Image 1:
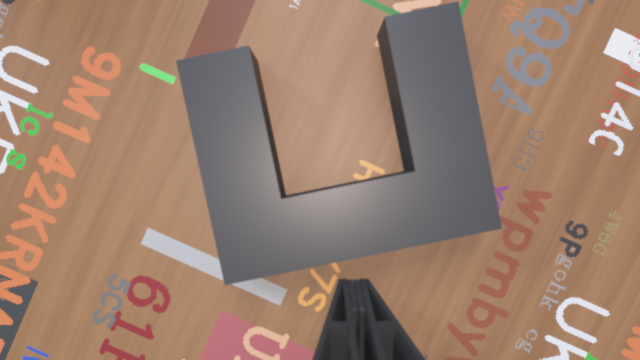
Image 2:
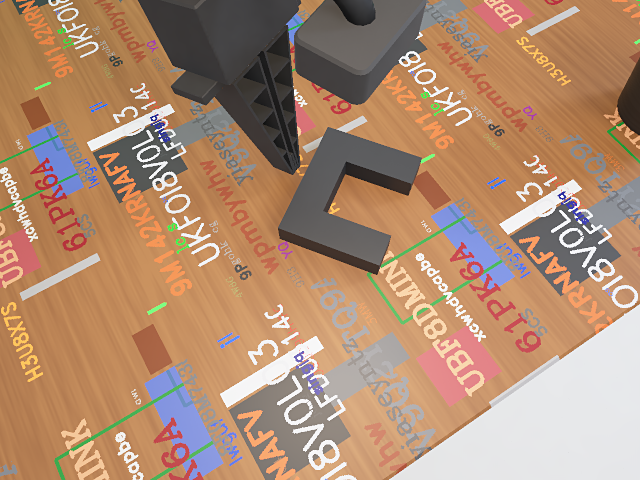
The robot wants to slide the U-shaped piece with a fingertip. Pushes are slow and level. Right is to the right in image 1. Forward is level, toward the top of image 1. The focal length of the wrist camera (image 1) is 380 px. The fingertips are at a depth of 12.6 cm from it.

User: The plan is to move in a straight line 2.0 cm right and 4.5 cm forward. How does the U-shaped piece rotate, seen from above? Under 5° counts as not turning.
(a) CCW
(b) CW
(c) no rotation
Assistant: a

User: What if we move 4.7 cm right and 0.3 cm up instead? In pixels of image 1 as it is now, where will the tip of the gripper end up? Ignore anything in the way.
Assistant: (499, 306)

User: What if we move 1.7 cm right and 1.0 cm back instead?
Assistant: (403, 332)
